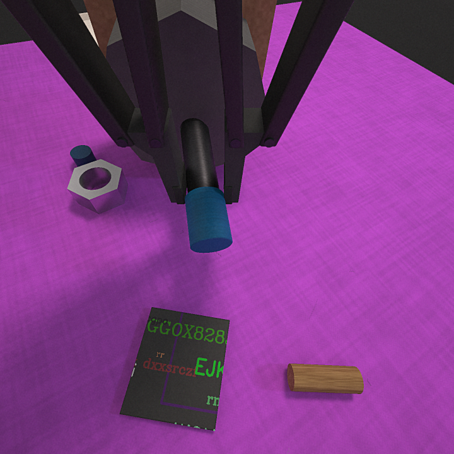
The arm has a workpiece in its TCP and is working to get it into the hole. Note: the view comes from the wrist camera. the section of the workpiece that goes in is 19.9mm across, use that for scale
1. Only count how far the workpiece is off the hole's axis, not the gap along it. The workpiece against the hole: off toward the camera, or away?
toward the camera
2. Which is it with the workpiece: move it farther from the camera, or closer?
Move it farther from the camera, 8 mm.
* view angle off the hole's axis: 37°
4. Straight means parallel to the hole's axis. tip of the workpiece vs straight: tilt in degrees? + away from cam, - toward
-7°
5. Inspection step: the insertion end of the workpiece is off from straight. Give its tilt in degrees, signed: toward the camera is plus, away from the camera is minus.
7°
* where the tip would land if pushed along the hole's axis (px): (194,120)
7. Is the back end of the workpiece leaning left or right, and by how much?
Right, 5°
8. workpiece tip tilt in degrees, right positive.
-5
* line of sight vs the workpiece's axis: 45°
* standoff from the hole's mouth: 13 mm
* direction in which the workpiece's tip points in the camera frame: [-0.16, -0.90, 0.39]
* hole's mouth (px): (193,130)
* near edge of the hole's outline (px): (193,118)
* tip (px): (194,132)
